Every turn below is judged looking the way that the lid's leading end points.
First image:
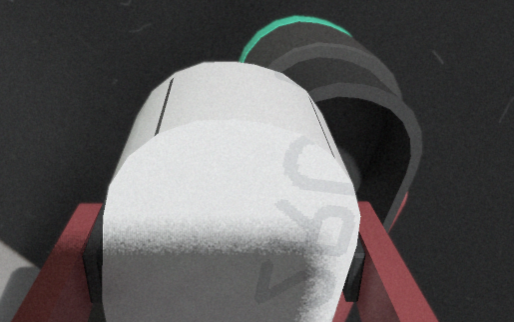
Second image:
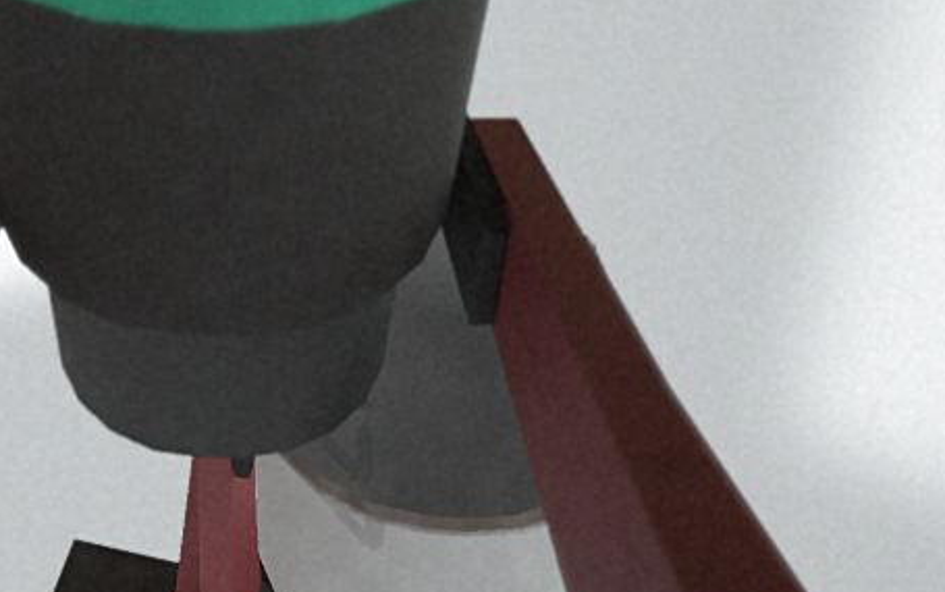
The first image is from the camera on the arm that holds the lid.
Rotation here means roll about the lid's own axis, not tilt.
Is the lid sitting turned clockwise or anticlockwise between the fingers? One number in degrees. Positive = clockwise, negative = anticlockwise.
8
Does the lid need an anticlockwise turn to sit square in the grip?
yes
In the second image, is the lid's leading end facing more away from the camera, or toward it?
toward
